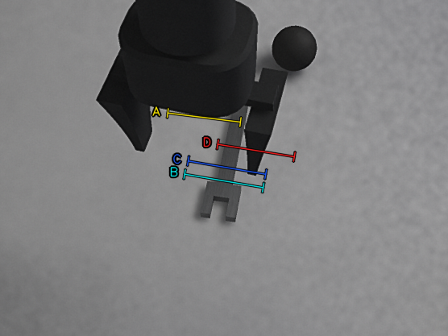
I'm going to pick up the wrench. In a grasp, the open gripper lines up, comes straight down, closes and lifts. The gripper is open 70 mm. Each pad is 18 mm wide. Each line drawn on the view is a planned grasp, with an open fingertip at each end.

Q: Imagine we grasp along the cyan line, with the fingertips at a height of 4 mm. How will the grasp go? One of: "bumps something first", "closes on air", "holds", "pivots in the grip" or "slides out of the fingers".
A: holds
